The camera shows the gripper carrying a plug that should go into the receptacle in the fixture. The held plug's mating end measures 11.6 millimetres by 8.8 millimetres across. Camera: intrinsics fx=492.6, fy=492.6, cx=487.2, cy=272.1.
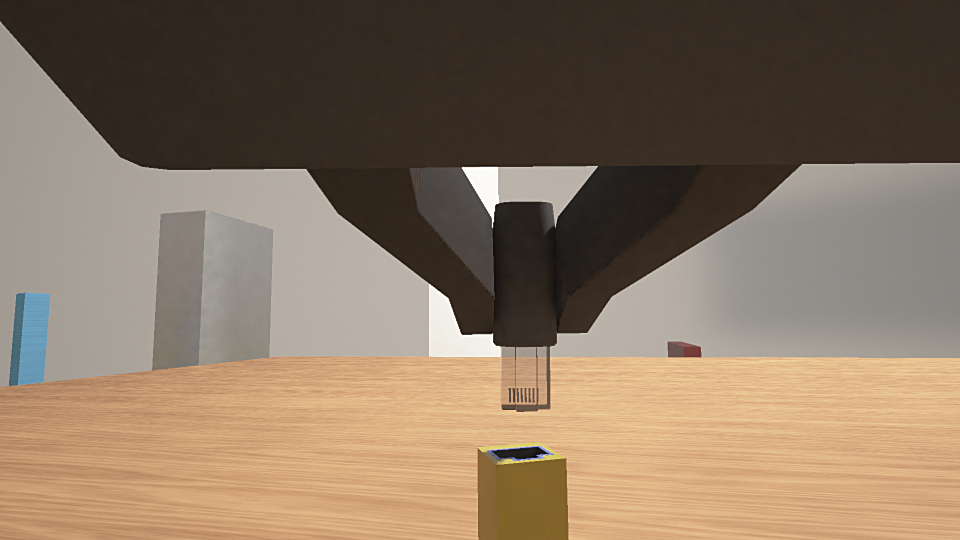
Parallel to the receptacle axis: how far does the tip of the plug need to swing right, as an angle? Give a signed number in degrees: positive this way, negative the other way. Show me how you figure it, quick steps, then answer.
Tip at (524, 407)
30 mm back along its center line: (523, 283)
If it were straight, that would be at (522, 283)
The difference has a component of 1.4 px right
At about 4.05 px/mm, that's 1.4 / 4.05 = 0.3 mm
Its rear end leans asin(0.3 / 30) = 1° that way, so its tip points left
So: 1
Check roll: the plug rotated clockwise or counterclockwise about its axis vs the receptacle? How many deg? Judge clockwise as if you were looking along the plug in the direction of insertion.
15° clockwise
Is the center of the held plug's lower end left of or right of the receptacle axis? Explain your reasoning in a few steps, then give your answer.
Tip at (524, 407), receptacle at (519, 452)
Gap along the axis ≈ 10.8 mm
Pushed straight in, it lands at (525, 453)
Its miss has a component of 6.1 px right
Scale that way ≈ 4.16 px/mm
Offset = 6.1 / 4.16 = 1.5 mm
So: Right
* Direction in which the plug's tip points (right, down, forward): [0.00, 1.00, -0.07]
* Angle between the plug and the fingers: 63°
